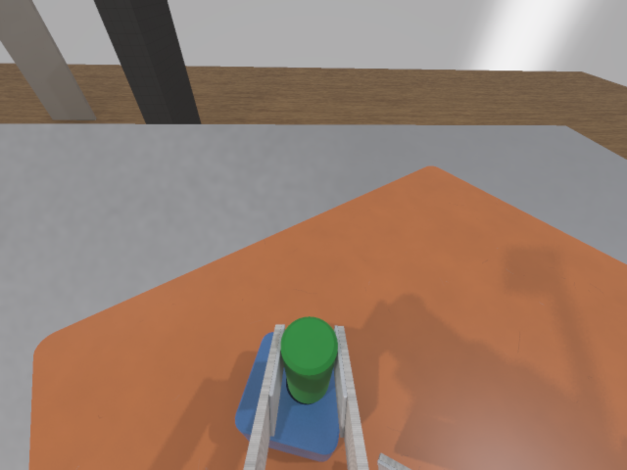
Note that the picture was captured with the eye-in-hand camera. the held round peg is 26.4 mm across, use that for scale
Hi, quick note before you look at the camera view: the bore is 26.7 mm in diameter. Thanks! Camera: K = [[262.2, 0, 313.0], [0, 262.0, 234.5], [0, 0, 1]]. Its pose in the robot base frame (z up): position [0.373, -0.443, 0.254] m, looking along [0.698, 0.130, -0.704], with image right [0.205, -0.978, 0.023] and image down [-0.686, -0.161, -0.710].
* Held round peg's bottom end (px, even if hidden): (308, 380)
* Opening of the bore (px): (306, 380)
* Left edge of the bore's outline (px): (285, 380)
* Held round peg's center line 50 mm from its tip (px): (309, 354)
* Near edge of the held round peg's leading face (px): (308, 400)
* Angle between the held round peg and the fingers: 59 degrees
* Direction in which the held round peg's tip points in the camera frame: [-0.02, 0.67, 0.74]
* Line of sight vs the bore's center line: 16 degrees
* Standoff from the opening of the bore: 0.8 mm
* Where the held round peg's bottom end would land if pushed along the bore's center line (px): (308, 380)

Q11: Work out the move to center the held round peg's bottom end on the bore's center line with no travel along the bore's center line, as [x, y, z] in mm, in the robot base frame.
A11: [-0.2, 1.2, 0.0]

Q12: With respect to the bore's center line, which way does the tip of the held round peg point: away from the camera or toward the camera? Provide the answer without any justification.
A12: Away

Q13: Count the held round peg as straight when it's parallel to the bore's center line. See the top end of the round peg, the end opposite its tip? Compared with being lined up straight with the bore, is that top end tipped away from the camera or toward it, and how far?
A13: Toward the camera, 3 degrees.

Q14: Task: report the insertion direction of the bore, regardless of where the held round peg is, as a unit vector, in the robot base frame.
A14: [0.00, 0.00, -1.00]

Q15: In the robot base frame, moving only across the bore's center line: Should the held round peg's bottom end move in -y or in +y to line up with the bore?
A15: +y

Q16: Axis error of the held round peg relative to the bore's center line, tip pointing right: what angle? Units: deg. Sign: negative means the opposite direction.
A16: 0

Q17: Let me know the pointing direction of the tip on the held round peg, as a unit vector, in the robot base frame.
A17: [0.06, 0.01, -1.00]
